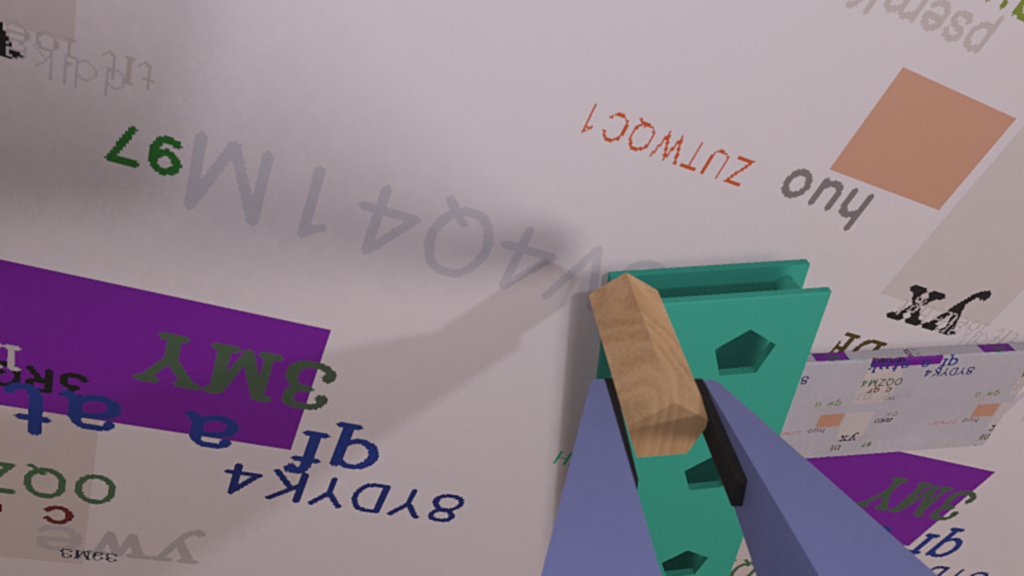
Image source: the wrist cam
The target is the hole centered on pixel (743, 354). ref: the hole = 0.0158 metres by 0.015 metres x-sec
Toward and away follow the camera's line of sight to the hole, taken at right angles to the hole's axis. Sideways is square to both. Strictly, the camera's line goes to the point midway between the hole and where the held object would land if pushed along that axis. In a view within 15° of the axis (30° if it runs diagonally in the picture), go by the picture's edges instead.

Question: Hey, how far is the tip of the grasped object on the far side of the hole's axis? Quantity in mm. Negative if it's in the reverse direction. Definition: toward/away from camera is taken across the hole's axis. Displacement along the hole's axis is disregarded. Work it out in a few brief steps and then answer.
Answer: Tip at (621, 301), hole at (743, 354)
Gap along the axis ≈ 5.3 mm
Pushed straight in, it lands at (615, 286)
Its miss has a component of 114.8 px to the near side
Scale that way ≈ 3.04 px/mm
Offset = 114.8 / 3.04 = 37.8 mm
Answer: -37.8
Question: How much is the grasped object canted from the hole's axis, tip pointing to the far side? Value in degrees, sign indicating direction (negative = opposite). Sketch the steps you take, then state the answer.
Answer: Tip at (621, 301)
30 mm back along its center line: (658, 407)
If it were straight, that would be at (662, 402)
The difference has a component of 2.7 px to the far side
At about 3.62 px/mm, that's 2.7 / 3.62 = 0.7 mm
Its back end leans asin(0.7 / 30) = 1° that way, so its tip points to the near side
Answer: -1
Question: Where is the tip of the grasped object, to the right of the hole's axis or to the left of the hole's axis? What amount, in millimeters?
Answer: 19.5 mm left
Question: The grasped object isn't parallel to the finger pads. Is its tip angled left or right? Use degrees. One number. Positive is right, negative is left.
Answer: -6
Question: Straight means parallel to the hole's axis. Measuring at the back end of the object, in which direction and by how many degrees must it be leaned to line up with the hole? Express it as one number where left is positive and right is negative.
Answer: -2°
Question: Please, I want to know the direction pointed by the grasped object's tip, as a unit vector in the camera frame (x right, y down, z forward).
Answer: [-0.11, -0.63, 0.77]
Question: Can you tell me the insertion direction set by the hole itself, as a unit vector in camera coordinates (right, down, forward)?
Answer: [-0.13, -0.60, 0.79]
